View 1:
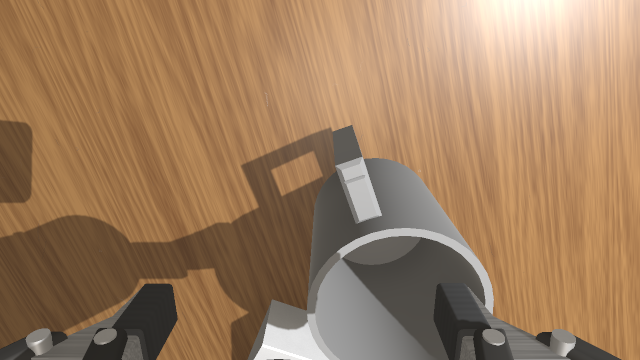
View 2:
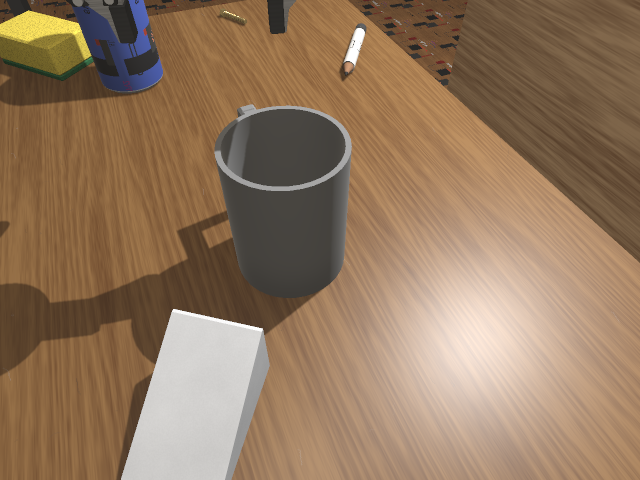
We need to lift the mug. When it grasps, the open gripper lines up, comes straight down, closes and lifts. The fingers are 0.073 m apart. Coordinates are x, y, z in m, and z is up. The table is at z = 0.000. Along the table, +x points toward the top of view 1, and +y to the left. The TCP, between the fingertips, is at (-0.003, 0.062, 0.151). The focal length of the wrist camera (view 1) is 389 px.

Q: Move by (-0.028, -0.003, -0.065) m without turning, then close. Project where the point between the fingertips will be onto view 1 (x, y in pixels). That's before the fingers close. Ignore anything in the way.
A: (320, 266)

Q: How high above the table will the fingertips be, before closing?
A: 0.087 m

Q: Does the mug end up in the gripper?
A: Yes.

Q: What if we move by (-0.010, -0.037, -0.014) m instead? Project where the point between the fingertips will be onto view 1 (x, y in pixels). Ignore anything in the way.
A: (420, 302)

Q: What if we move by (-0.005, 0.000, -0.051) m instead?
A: (310, 234)

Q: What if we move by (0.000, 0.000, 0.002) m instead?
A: (304, 306)
